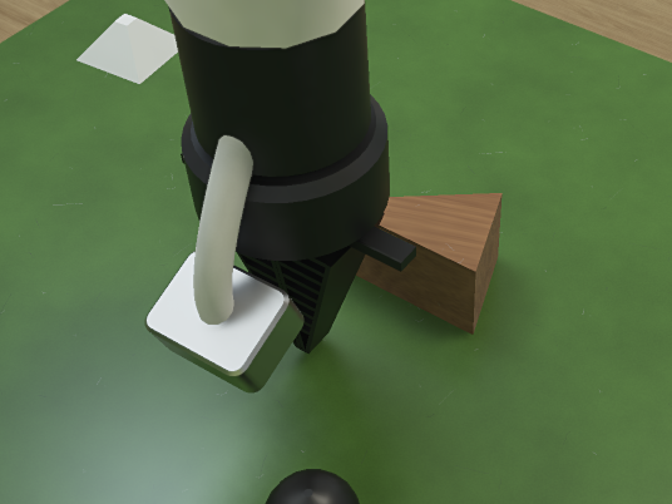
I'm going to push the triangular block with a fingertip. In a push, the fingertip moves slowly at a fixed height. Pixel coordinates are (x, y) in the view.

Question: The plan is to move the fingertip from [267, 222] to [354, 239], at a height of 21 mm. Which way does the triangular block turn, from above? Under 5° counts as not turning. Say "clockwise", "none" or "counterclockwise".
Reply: none
